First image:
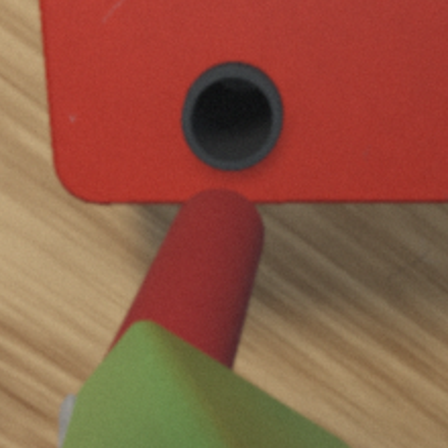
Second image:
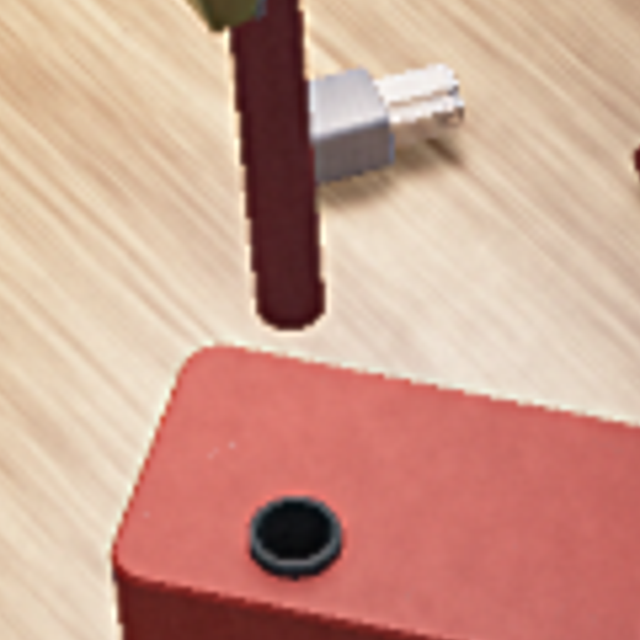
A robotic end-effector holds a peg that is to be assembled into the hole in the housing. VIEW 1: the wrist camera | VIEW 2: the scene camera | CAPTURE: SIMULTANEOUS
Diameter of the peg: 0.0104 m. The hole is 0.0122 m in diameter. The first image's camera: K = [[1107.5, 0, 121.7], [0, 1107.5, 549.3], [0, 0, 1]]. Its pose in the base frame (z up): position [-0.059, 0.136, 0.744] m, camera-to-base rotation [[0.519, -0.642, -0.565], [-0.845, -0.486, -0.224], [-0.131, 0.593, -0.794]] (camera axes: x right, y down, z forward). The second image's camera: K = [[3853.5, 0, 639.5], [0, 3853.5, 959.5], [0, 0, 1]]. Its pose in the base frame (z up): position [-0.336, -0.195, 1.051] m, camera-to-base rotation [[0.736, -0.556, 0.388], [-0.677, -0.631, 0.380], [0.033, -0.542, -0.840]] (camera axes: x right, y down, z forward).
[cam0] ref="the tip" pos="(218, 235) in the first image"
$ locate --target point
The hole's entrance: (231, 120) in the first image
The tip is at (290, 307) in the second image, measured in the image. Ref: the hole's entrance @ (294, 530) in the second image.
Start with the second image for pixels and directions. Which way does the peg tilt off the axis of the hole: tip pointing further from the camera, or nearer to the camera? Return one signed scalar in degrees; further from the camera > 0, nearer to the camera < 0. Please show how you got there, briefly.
If it were straight, the peg would be seen about 42° from end-on
It's seen about 48° from end-on
Its rear end leans 48 - 42 = 6° further from the camera, so its tip points nearer to the camera
Answer: -6

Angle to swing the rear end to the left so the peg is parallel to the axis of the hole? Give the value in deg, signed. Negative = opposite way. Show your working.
Tip at (290, 307)
50 mm back along its center line: (266, 36)
If it were straight, that would be at (275, 57)
The difference has a component of 7.2 px to the left
At about 7.32 px/mm, that's 7.2 / 7.32 = 1.0 mm
Its rear end leans asin(1.0 / 50) = 1° that way, so its tip points to the right
Answer: -1

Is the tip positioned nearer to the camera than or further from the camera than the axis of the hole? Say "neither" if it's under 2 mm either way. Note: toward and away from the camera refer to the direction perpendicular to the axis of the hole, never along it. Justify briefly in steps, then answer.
The second image: tip at (290, 307), hole at (294, 530)
The first image: tip at (218, 235), hole at (231, 120)
Let g be the gap along the axis, d the offset away from the second image's camera, and s the offset to the right in the second image
s ≈ 1.6 mm
In the second image it looks 32.8 mm out along the axis: 0.63 g + 0.77 d = 32.8
In the first image it looks 11.9 mm out along the axis: 0.27 g - 0.84 d - 0.46 s = 11.9
Solving: g = 50.6 mm, d = 1.2 mm
Answer: neither
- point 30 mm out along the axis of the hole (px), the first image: (219, 188)
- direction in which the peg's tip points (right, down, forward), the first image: [0.18, -0.53, 0.83]
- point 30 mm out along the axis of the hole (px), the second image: (286, 405)
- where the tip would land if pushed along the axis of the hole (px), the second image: (304, 524)
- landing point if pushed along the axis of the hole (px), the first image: (239, 109)

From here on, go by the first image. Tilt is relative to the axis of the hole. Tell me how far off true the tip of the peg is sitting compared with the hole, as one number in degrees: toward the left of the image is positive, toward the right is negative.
-3°

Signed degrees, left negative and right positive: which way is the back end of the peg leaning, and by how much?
-3°
